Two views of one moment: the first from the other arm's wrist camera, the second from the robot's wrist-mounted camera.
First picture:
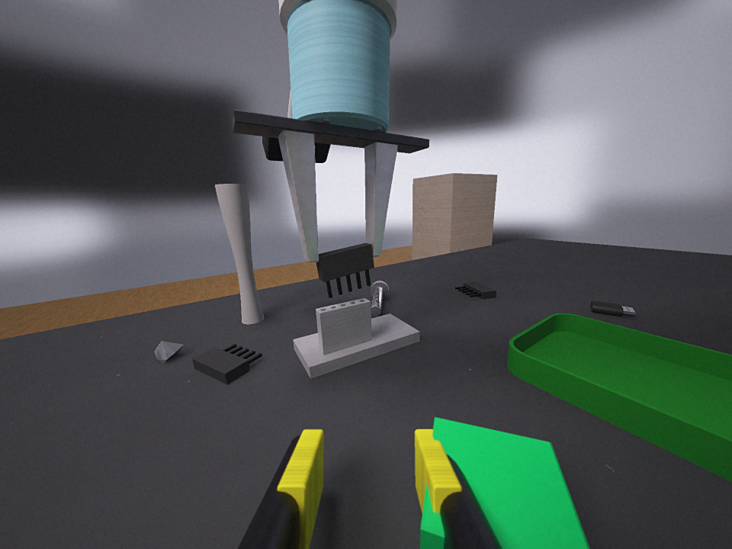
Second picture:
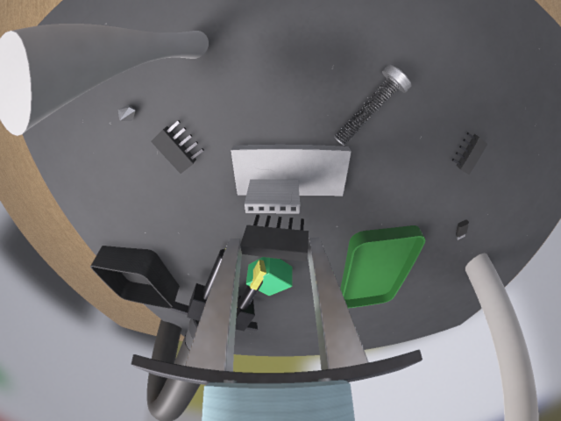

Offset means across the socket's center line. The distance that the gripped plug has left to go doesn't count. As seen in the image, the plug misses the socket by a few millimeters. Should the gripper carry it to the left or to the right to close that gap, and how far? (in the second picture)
To the left, 6 mm
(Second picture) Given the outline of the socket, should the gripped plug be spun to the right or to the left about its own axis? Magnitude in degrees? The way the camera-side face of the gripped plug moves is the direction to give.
Left, 1°
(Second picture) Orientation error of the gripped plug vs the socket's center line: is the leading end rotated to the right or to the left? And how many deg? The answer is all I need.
Right, 6°
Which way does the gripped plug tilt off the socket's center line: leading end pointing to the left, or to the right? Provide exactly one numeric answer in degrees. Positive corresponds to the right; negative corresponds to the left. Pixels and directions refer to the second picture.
+6
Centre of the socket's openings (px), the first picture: x=343, y=304
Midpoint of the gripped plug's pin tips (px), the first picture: x=350, y=291
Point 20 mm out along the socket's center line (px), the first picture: x=342, y=279
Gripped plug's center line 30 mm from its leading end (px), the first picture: x=344, y=252
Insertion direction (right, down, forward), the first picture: [0.04, 0.97, 0.26]
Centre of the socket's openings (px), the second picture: x=272, y=209
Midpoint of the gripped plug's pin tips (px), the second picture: x=280, y=217
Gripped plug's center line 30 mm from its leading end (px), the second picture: x=273, y=250
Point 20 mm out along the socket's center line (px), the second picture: x=270, y=228
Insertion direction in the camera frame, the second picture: [0.02, -0.65, 0.76]
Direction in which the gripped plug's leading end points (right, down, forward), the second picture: [0.12, -0.65, 0.75]
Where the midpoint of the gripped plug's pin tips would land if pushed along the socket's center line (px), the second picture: x=280, y=209
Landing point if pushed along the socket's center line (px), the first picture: x=351, y=303
